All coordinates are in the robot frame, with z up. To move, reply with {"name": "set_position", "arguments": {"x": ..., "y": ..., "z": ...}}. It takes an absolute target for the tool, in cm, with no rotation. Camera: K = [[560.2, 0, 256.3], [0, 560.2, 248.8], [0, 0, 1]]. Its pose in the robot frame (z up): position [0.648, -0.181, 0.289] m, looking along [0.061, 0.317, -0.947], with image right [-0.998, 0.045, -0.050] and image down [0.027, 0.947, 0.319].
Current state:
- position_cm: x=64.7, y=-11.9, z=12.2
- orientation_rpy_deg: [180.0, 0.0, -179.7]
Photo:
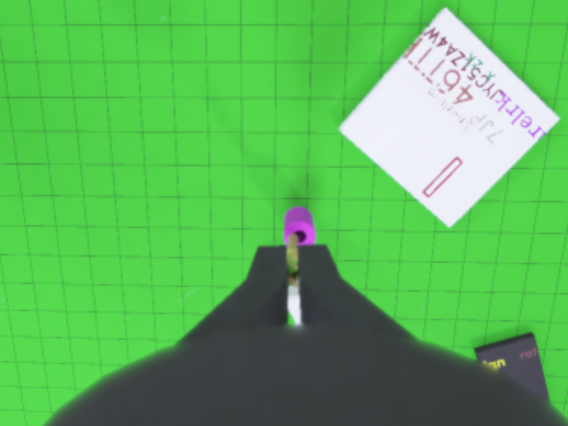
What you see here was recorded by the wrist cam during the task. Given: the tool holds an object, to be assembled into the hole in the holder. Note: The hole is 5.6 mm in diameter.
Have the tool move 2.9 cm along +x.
{"name": "set_position", "arguments": {"x": 67.6, "y": -11.9, "z": 12.2}}
